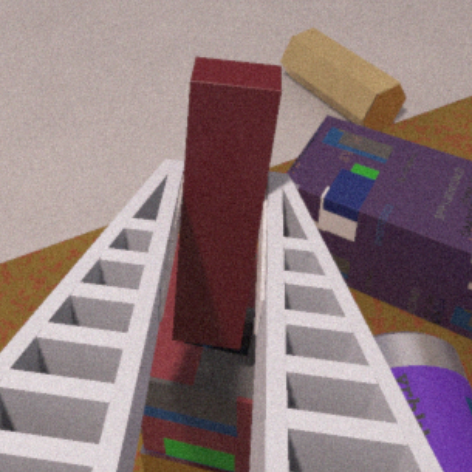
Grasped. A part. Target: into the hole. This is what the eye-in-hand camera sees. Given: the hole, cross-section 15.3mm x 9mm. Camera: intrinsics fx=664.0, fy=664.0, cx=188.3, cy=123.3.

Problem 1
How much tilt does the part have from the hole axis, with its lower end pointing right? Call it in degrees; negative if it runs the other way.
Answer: -6

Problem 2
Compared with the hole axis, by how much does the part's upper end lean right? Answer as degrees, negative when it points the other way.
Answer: +6

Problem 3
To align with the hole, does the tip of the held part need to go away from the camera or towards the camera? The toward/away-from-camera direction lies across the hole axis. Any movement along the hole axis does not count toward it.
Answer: away

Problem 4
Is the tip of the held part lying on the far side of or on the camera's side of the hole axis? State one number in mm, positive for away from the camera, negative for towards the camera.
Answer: -8.2

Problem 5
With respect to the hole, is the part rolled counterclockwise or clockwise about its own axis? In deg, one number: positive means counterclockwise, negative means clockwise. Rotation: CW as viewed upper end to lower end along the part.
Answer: +8

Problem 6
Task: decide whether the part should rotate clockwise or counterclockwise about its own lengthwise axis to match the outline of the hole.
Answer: clockwise

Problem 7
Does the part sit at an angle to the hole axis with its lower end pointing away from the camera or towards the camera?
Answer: towards

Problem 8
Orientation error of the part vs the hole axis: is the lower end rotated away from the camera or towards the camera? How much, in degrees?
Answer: 5° towards

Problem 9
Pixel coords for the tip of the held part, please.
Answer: (207, 329)

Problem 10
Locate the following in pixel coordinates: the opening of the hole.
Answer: (219, 329)

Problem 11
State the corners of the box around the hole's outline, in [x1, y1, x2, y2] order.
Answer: [183, 307, 254, 352]

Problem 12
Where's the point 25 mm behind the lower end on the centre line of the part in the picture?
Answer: (217, 246)

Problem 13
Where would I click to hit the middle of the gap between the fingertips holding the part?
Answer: (224, 183)

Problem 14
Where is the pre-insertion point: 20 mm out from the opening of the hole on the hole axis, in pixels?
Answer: (217, 277)

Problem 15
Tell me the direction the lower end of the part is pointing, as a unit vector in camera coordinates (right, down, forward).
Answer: [-0.06, 0.82, 0.57]

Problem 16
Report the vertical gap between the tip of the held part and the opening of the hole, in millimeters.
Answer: 12.8

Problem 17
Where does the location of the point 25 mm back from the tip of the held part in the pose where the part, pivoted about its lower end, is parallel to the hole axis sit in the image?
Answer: (203, 256)

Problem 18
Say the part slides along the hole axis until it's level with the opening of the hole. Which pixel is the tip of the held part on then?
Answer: (209, 361)

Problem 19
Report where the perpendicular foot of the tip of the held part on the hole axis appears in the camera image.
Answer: (218, 297)
